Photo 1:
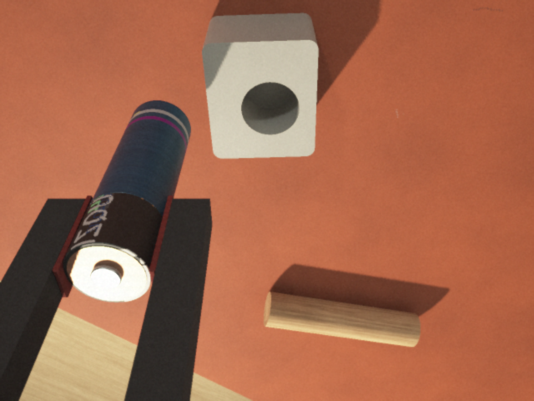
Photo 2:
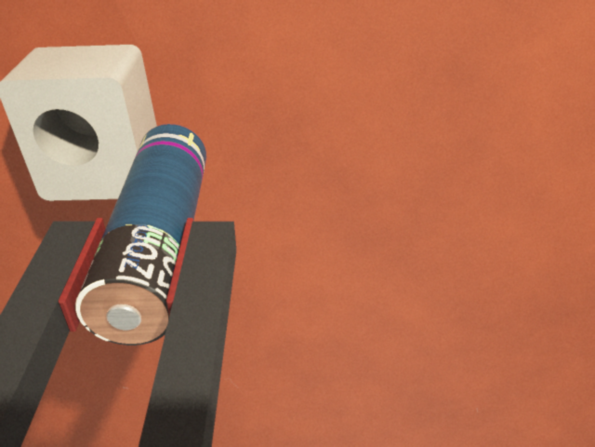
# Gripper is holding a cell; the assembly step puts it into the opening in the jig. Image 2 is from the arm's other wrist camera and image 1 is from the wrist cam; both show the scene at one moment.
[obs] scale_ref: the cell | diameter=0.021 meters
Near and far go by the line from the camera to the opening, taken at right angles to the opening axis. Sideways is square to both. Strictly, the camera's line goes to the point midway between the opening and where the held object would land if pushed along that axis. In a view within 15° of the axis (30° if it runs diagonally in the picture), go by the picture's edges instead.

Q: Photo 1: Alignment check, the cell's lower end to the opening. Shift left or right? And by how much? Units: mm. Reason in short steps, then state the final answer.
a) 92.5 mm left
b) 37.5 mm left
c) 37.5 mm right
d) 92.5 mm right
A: Tip at (161, 126), opening at (270, 109)
Gap along the axis ≈ 11.2 mm
Pushed straight in, it lands at (166, 111)
Its miss has a component of 102.3 px left
Scale that way ≈ 2.73 px/mm
Offset = 102.3 / 2.73 = 37.5 mm
Answer: c

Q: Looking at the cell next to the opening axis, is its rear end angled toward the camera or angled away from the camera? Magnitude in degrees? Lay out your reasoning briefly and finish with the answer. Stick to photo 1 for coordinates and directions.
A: If it were straight, the cell would be seen about 32° from end-on
It's seen about 33° from end-on
Its rear end leans 33 - 32 = 1° away from the camera, so its tip points toward the camera
Answer: away, 1°

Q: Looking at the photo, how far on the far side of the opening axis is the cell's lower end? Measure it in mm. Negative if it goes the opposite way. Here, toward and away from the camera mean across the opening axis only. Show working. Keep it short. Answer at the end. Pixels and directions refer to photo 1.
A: Photo 1: tip at (161, 126), opening at (270, 109)
Photo 2: tip at (173, 153), opening at (66, 138)
Let g be the gap along the axis, d the offset away from photo 1's camera, and s the offset to the right in photo 1
s ≈ -37.5 mm
In photo 1 it looks 5.1 mm out along the axis: 0.46 g + 0.86 d + 0.2 s = 5.1
In photo 2 it looks -14.0 mm out along the axis: 0.59 g - 0.71 d + 0.39 s = -14.0
Solving: g = 11.4 mm, d = 8.6 mm
Answer: 8.6

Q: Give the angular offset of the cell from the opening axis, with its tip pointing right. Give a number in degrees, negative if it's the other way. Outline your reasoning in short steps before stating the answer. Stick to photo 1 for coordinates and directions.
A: Tip at (161, 126)
50 mm back along its center line: (127, 220)
If it were straight, that would be at (130, 218)
The difference has a component of 3.7 px left
At about 3.77 px/mm, that's 3.7 / 3.77 = 1.0 mm
Its rear end leans asin(1.0 / 50) = 1° that way, so its tip points right
Answer: 1
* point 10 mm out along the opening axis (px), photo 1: (270, 122)
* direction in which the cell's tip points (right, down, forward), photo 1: [0.02, -0.63, 0.78]
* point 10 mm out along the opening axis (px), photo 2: (56, 153)
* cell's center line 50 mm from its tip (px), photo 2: (142, 255)
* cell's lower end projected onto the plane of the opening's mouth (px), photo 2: (179, 135)

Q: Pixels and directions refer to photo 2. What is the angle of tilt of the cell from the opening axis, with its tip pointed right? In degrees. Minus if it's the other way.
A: -1

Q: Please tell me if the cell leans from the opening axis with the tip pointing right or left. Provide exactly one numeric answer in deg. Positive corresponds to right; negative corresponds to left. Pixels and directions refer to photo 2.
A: -1
